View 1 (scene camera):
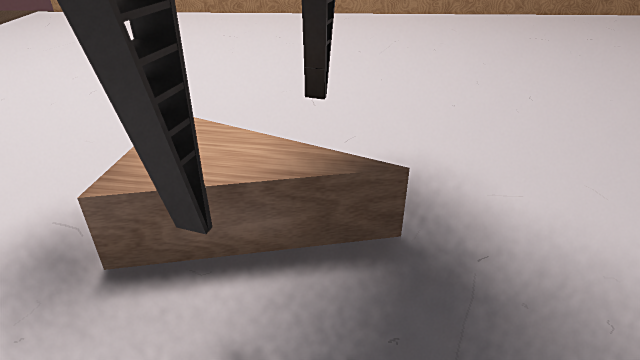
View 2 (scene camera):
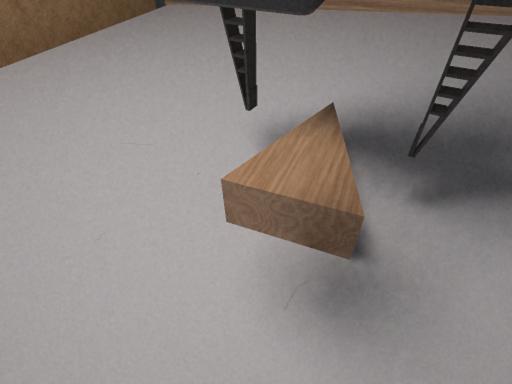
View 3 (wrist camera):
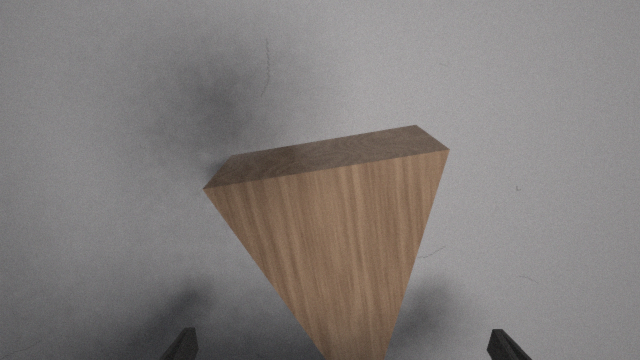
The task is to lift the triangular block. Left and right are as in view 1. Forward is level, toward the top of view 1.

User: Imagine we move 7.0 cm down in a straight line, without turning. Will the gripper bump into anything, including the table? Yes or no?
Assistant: Yes
